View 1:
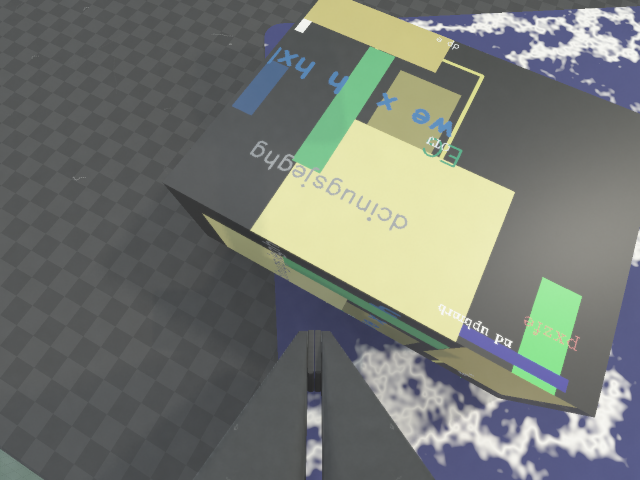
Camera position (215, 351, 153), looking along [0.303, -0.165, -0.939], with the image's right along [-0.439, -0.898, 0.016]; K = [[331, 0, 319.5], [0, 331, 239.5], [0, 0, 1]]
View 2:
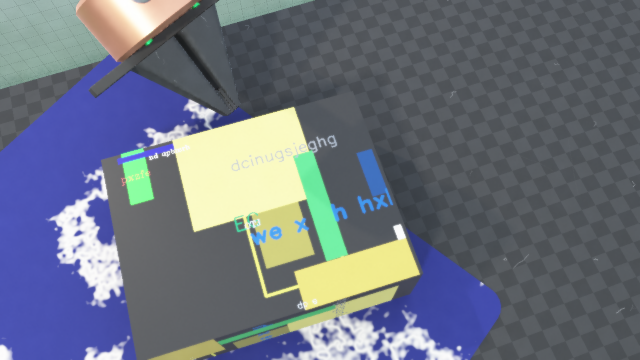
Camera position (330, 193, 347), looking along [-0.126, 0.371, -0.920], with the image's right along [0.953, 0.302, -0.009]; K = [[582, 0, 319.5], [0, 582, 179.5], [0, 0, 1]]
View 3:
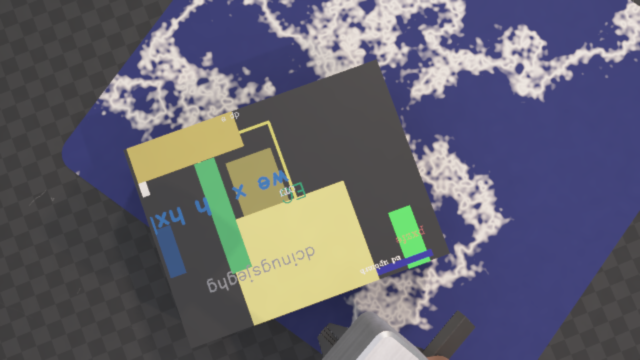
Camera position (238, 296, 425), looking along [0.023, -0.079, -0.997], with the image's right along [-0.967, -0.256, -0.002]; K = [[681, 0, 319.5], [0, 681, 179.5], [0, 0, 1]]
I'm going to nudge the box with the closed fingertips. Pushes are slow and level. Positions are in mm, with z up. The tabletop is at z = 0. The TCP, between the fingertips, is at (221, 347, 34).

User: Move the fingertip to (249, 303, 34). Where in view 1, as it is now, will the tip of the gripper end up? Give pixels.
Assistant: (385, 221)

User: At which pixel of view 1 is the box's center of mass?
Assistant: (407, 186)

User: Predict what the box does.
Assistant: It slides along with almost no turn.
